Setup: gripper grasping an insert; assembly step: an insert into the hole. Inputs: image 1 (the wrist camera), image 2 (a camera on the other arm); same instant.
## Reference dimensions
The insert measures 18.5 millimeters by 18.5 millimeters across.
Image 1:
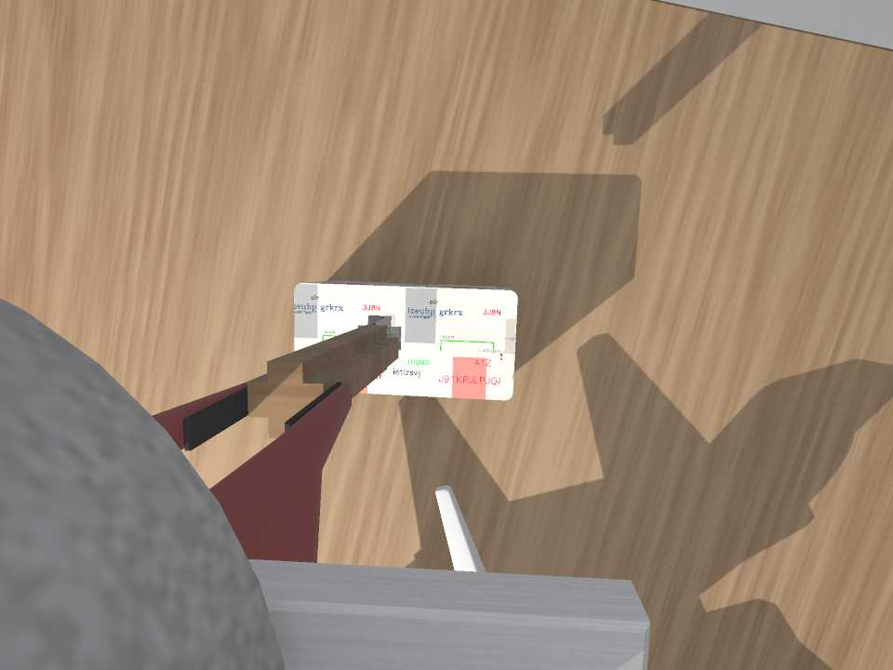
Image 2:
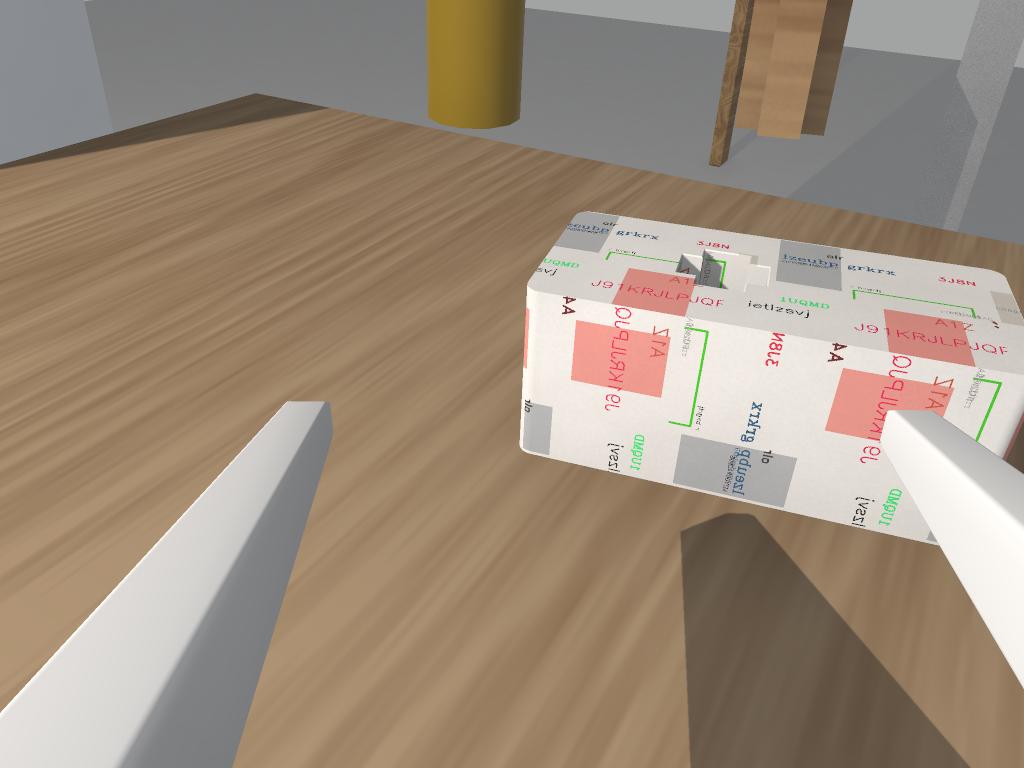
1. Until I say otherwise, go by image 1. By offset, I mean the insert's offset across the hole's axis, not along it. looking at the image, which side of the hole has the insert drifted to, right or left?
right
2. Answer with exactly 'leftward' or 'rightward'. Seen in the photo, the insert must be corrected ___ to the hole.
leftward
